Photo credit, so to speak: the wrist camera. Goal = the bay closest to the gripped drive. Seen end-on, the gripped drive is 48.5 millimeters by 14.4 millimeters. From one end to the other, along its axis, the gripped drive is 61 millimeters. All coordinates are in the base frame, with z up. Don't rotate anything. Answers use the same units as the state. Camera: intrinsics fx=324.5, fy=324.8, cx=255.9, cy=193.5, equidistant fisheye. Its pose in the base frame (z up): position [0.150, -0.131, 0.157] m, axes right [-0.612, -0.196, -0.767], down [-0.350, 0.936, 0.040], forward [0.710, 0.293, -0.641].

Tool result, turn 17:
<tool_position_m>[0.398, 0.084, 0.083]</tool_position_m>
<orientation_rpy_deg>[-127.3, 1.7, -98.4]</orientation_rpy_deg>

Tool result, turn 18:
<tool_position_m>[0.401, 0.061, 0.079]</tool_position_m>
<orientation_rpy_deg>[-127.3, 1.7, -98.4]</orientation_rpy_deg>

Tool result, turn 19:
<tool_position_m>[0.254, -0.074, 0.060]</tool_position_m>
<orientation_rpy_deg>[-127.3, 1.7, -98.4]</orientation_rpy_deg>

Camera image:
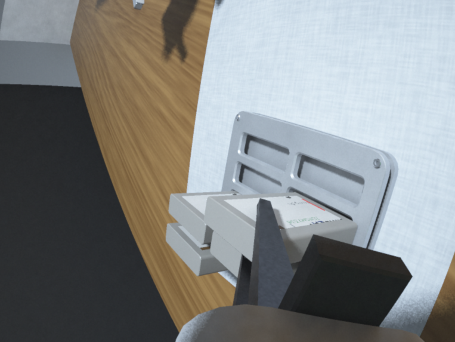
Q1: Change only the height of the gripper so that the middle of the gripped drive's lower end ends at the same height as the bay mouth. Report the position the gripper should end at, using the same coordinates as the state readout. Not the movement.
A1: [0.254, -0.074, 0.060]
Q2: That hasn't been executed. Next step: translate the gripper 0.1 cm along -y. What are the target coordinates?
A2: [0.254, -0.075, 0.060]
